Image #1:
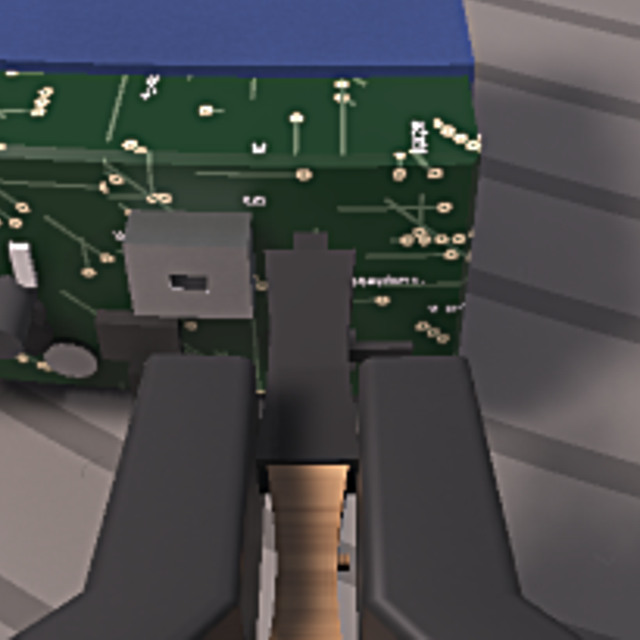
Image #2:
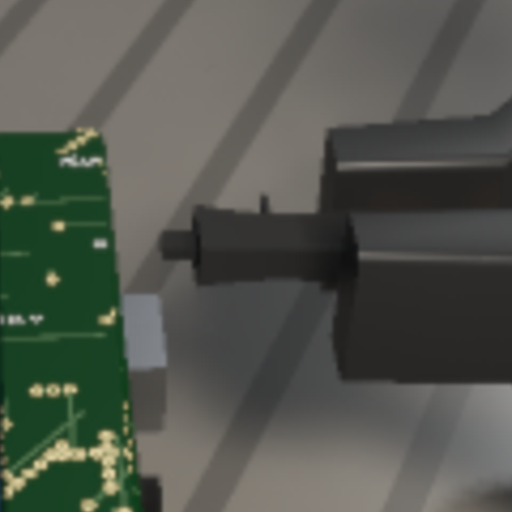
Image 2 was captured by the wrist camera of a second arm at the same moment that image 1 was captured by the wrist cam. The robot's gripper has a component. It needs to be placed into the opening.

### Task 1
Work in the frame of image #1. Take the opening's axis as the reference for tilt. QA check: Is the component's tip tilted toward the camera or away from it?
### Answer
The tip is tilted 4° toward the camera.
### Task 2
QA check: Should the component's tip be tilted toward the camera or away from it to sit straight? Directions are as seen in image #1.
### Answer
The tip should be tilted 4° away from the camera.
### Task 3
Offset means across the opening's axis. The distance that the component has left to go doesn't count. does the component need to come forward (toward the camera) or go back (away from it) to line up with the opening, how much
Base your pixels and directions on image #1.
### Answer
back, 10.0 mm
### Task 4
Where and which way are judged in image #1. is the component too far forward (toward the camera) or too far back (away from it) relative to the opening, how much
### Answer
too far forward, 10.0 mm
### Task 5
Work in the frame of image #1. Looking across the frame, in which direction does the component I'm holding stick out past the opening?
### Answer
To the right.
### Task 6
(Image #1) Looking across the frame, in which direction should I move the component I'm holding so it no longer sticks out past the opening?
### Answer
To the left.
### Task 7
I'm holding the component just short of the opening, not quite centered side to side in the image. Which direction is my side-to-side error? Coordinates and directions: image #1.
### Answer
Rightward.
